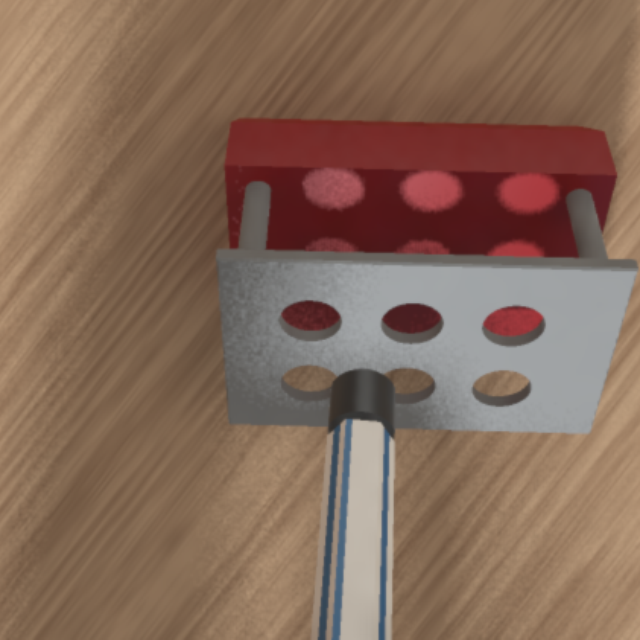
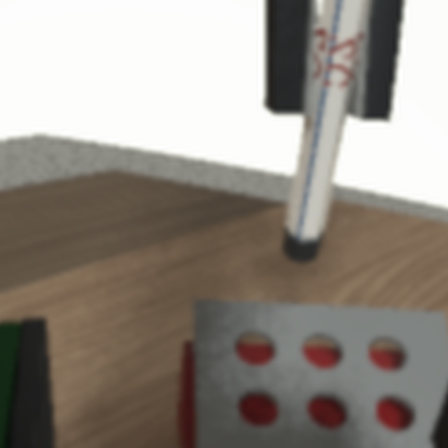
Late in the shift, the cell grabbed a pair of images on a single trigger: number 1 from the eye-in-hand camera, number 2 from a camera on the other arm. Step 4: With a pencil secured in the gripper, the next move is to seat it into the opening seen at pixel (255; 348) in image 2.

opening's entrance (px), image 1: x=310, y=321
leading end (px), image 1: x=363, y=385
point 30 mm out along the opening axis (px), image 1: x=303, y=469
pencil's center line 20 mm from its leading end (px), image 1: x=357, y=501
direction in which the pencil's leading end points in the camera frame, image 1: [0.07, -0.57, 0.82]
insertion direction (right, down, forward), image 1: [0.02, -0.61, 0.79]
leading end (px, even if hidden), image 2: x=300, y=251
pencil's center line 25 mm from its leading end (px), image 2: x=313, y=183
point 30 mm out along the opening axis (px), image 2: x=273, y=283
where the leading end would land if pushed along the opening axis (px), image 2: x=284, y=304
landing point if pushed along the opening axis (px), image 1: x=362, y=266

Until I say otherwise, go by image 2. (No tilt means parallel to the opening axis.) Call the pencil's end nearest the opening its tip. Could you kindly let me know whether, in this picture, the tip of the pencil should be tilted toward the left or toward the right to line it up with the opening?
The tip should be tilted toward the left.

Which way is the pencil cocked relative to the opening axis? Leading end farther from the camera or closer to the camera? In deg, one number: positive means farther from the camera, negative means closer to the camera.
-2

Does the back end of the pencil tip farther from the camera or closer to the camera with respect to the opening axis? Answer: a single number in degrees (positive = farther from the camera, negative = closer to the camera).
2

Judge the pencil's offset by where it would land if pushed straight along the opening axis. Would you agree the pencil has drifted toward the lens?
No
